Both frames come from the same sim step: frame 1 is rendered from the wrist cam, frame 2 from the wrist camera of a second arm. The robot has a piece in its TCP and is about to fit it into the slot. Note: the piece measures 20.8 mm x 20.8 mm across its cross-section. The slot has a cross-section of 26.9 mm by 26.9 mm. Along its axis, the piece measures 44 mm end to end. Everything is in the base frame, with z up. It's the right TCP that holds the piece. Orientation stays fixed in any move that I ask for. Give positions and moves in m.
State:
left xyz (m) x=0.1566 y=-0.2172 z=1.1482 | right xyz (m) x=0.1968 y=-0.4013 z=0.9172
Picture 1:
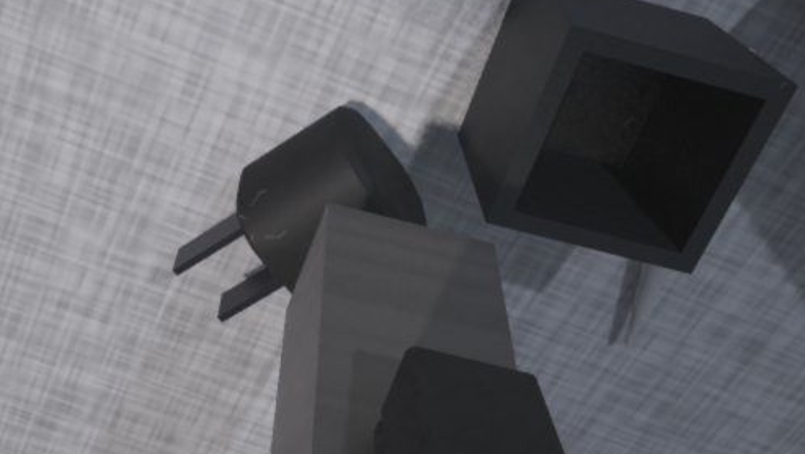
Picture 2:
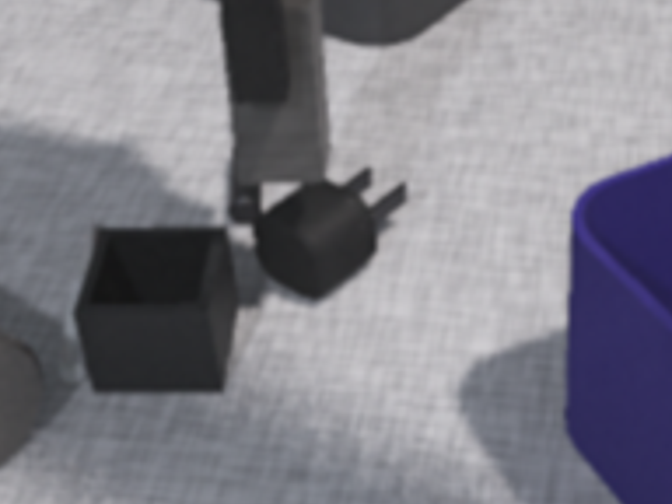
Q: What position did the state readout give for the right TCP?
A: x=0.1968 y=-0.4013 z=0.9172
